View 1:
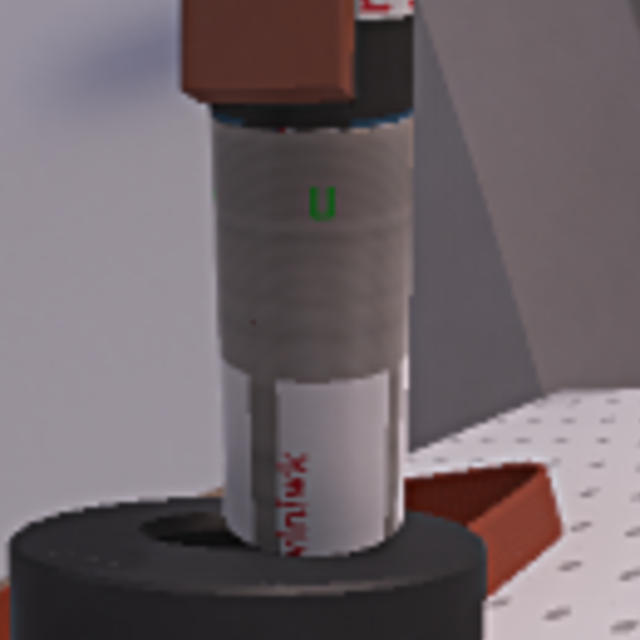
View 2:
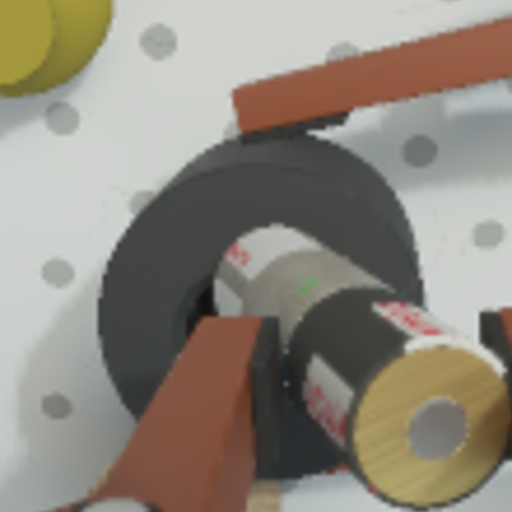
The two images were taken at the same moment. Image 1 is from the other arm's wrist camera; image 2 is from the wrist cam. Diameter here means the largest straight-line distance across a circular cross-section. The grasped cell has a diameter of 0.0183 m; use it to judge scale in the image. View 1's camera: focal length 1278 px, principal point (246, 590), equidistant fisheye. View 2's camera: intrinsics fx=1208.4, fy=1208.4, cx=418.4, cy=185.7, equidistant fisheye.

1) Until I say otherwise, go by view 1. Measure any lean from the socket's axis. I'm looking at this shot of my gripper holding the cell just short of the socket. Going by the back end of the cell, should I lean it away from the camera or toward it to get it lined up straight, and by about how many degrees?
Away from the camera, 18°

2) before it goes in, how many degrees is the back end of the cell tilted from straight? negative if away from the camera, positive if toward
+18°

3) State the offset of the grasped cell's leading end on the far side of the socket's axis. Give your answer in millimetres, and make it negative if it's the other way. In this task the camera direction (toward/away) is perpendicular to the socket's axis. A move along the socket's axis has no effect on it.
-6.5

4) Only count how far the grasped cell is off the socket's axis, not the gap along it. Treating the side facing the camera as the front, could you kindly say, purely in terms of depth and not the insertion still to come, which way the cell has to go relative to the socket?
Toward the back

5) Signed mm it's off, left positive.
-7.7 mm

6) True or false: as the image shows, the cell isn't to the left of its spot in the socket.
True
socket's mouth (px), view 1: (241, 528)
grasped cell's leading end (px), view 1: (314, 514)
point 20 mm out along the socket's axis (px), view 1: (242, 342)
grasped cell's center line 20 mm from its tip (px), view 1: (313, 330)
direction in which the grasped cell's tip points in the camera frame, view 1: [0.03, 0.85, 0.52]
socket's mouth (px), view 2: (244, 338)
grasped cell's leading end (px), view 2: (274, 287)
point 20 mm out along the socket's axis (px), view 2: (230, 381)
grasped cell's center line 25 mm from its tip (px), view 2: (321, 328)
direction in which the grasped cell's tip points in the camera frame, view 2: [-0.35, -0.13, 0.93]
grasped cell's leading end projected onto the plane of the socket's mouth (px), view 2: (275, 282)
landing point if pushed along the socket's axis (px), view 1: (313, 541)
